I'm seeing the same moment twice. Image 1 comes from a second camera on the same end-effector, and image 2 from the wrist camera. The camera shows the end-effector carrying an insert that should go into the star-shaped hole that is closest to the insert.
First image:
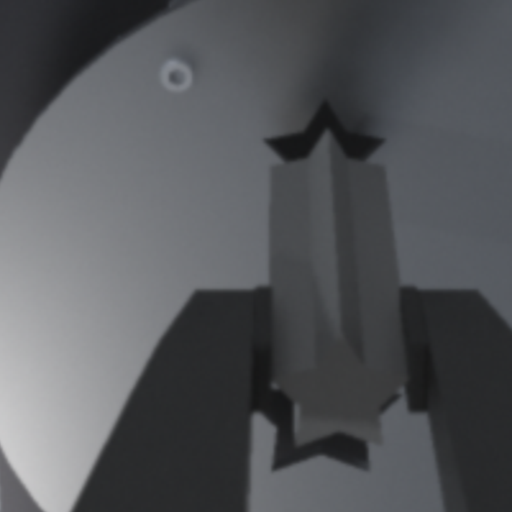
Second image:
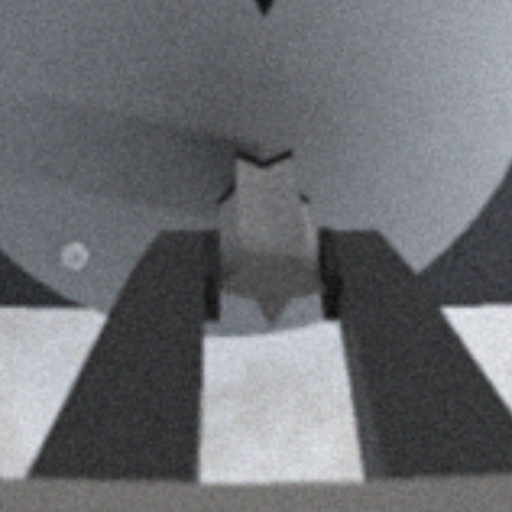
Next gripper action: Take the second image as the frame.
It's lined up and straight, so push it straight in.
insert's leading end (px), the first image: (327, 182)
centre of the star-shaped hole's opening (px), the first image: (324, 157)
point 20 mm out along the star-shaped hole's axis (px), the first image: (328, 236)
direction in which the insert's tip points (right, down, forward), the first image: [0.00, -0.39, 0.92]
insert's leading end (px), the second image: (263, 194)
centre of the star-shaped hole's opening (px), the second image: (263, 187)
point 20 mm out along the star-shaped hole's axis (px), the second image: (267, 217)
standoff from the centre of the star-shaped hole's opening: 6.1 mm
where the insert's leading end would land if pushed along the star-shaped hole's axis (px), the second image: (262, 186)
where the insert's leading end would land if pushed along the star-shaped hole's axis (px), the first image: (325, 159)
